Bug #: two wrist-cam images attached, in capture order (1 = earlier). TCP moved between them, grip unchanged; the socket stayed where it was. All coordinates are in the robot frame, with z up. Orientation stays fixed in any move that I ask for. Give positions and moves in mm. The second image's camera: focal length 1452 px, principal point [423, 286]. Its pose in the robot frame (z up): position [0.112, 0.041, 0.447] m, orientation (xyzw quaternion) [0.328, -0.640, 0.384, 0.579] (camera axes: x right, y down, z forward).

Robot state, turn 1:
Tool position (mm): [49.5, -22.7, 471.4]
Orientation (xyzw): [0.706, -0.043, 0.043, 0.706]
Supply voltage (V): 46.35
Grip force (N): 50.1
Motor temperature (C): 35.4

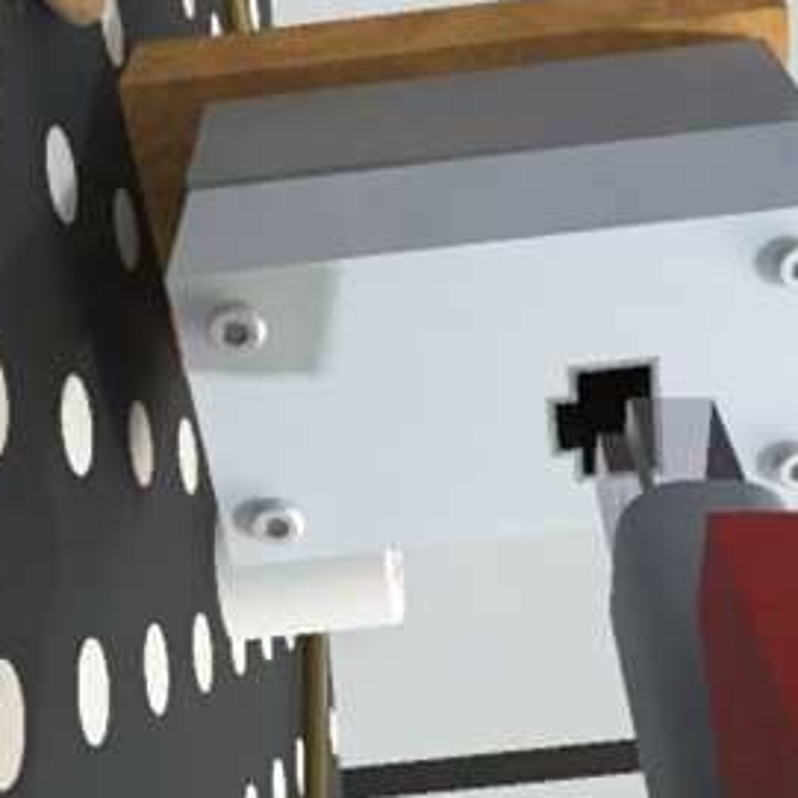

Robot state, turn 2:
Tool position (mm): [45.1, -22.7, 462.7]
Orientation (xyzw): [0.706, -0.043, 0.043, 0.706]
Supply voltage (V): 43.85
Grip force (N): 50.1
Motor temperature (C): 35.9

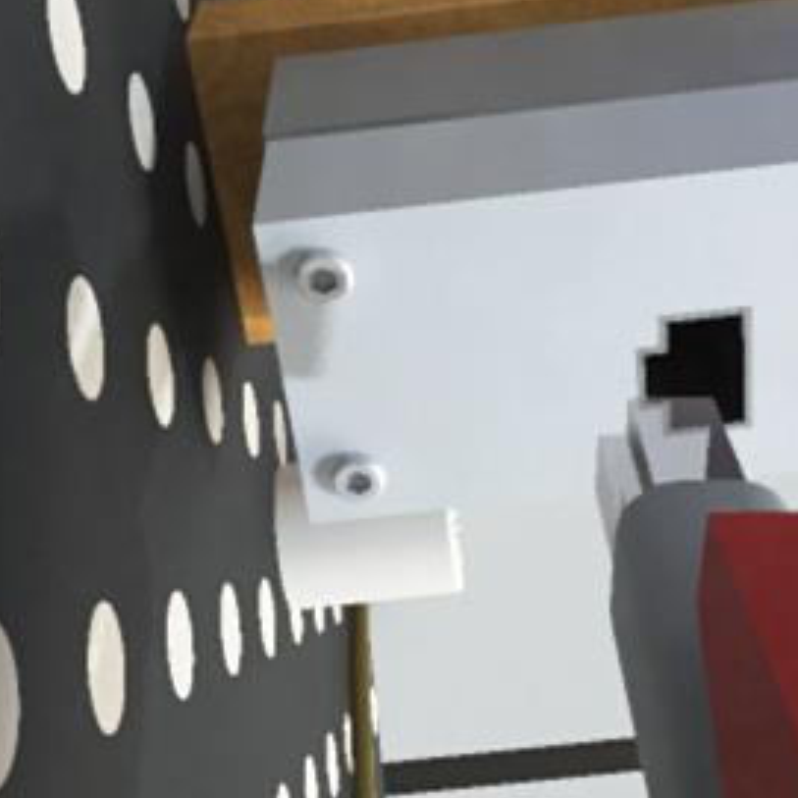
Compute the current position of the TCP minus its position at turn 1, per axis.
[-4.4, 0.0, -8.7]
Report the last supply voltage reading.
43.85 V
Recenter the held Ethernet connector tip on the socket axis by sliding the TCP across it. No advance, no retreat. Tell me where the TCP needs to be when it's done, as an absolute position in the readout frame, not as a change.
[39.2, -22.7, 469.9]
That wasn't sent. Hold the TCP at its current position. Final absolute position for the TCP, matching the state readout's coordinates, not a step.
[45.1, -22.7, 462.7]
